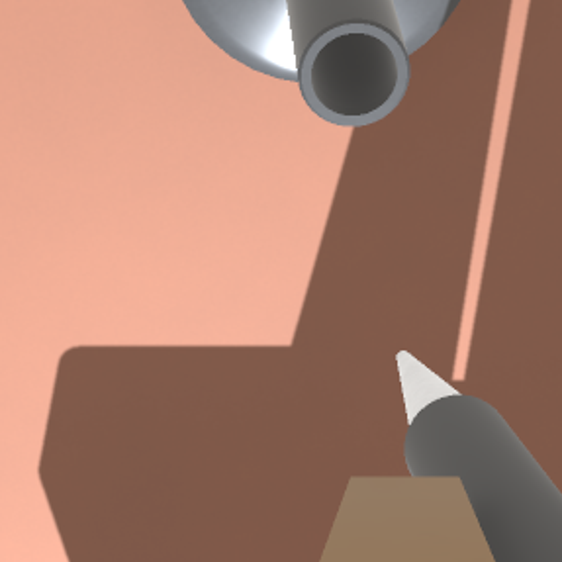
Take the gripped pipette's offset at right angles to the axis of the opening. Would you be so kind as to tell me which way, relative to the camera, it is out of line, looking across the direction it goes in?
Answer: Away from the camera
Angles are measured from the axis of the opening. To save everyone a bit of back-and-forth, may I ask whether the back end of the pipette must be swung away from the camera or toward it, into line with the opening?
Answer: Away
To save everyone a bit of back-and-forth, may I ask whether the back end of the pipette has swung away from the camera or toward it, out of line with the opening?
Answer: Toward
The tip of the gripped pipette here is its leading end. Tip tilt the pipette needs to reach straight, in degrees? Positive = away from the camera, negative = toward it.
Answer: -20°
